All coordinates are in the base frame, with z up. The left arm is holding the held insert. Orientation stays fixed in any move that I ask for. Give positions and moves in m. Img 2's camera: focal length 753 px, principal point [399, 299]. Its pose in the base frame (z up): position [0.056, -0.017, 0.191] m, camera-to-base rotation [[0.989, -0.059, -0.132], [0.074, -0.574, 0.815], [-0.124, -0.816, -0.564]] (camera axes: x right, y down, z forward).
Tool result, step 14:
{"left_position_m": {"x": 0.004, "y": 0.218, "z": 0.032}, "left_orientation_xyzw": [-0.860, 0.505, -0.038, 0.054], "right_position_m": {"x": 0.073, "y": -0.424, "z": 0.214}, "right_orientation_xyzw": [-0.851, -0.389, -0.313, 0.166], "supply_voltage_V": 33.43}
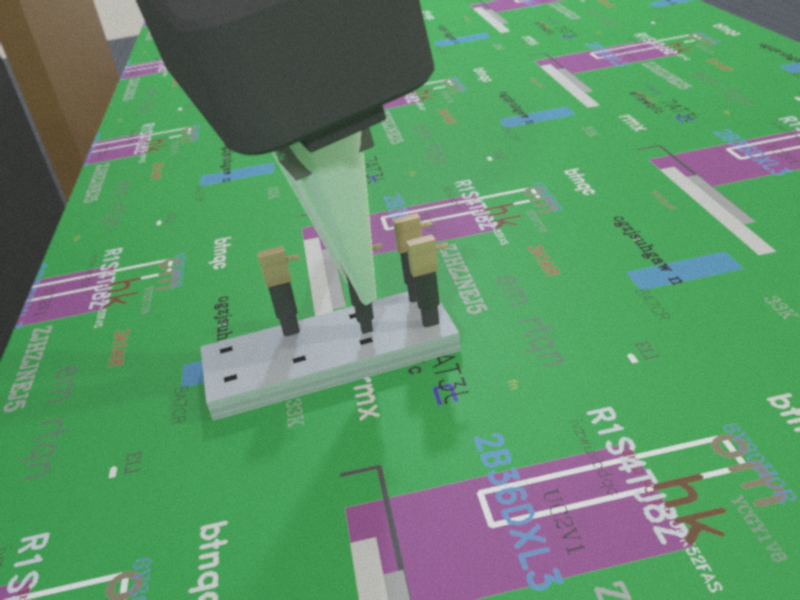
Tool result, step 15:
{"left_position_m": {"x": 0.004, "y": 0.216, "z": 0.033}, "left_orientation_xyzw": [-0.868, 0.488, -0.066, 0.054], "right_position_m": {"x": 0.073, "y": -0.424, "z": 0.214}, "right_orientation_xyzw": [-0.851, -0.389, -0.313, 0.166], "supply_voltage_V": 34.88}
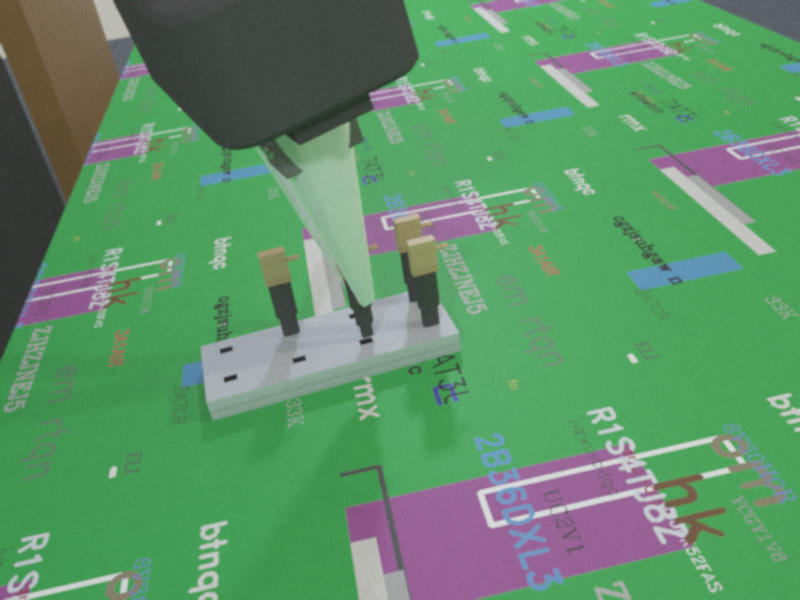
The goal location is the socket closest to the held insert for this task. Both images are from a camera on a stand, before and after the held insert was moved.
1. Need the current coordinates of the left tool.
{"x": 0.004, "y": 0.216, "z": 0.033}
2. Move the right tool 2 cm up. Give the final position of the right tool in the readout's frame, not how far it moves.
{"x": 0.073, "y": -0.424, "z": 0.234}
